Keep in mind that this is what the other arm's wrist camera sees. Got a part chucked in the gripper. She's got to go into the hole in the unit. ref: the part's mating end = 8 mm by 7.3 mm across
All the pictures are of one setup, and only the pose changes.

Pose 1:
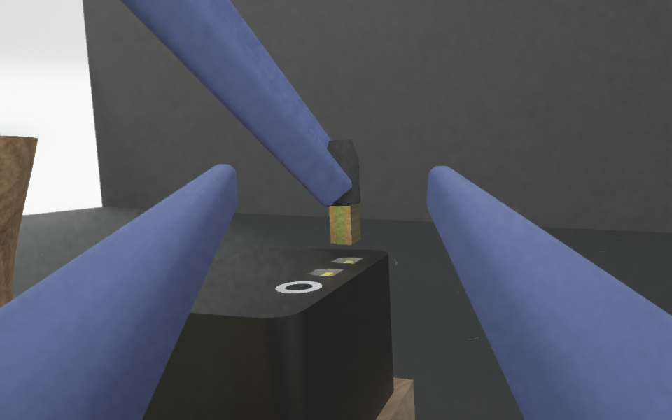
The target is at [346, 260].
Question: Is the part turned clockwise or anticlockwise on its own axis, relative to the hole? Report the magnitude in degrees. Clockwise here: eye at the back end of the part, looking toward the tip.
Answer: 0.0°
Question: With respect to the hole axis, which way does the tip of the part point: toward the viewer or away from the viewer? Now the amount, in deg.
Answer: 0.1° toward
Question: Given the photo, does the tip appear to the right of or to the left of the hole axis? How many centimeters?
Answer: 0.0 cm

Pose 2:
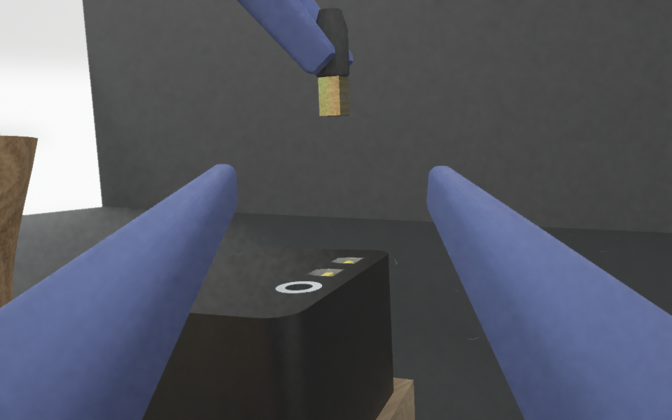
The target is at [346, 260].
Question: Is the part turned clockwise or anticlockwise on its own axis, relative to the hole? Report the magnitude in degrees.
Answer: 0.0°
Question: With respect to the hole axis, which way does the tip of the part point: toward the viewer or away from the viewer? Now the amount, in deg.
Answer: 4.5° away
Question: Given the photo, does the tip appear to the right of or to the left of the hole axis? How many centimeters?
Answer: 0.2 cm left

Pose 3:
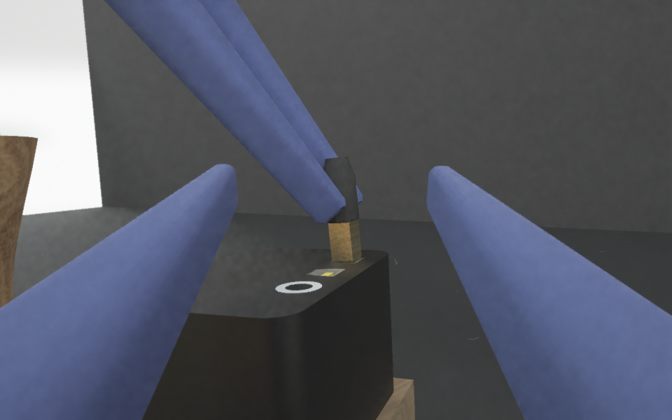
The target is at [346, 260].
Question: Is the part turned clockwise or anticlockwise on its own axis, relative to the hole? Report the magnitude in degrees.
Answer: 0.0°
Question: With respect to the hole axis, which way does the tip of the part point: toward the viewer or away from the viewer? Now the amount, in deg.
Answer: 1.5° toward
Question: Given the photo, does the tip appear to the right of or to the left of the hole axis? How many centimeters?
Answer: 0.0 cm

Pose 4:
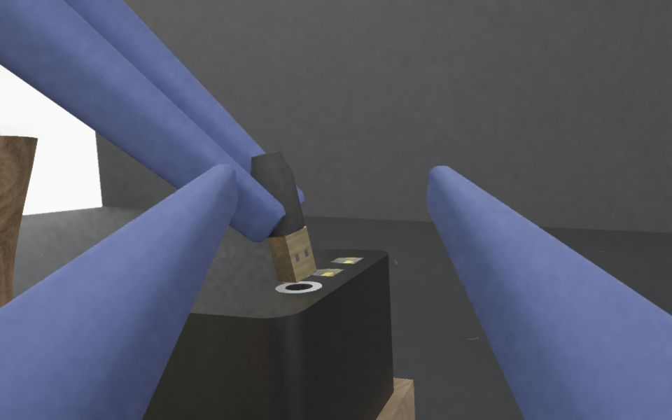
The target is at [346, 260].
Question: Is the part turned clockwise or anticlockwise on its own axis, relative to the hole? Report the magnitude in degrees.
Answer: 14.5° clockwise
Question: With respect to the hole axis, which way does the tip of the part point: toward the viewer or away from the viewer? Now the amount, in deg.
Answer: 4.1° away
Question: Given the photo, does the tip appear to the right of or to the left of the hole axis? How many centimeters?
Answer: 1.4 cm left

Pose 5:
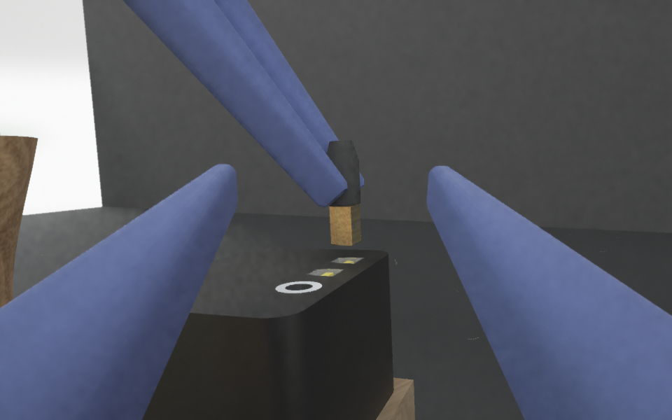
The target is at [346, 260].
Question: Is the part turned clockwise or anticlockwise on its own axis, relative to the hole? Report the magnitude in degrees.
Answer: 0.0°
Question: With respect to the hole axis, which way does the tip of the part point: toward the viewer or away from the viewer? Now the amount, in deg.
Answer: 0.0°
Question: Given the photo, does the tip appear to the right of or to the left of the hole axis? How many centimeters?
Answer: 0.0 cm

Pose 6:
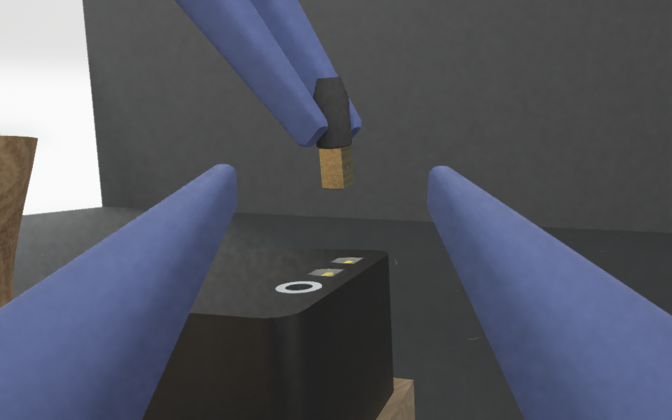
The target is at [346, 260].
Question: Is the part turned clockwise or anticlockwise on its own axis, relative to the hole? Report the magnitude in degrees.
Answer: 0.5° clockwise
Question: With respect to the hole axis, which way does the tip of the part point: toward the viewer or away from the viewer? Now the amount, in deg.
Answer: 8.3° away
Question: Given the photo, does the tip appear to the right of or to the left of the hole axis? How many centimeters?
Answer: 0.2 cm left

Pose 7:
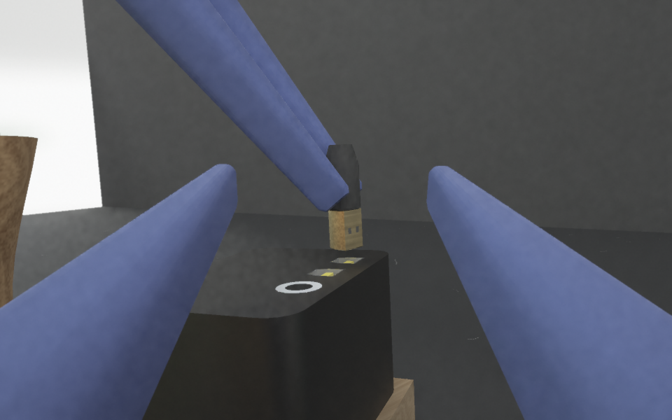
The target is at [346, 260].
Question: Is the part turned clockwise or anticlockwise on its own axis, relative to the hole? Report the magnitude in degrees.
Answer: 19.8° clockwise
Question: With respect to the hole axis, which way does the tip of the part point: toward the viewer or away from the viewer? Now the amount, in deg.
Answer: 0.0°
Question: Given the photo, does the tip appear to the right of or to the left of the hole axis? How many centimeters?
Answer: 0.0 cm

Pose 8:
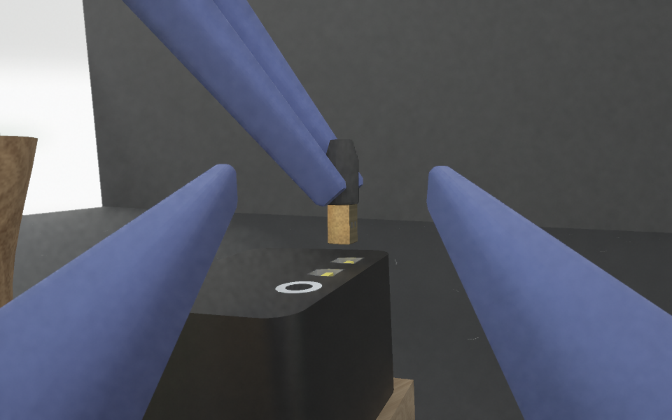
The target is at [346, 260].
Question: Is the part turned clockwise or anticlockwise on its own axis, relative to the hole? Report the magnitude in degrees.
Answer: 2.8° anticlockwise
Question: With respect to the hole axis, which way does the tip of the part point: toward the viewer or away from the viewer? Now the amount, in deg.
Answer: 2.9° toward
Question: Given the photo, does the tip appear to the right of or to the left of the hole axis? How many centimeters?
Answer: 0.1 cm left
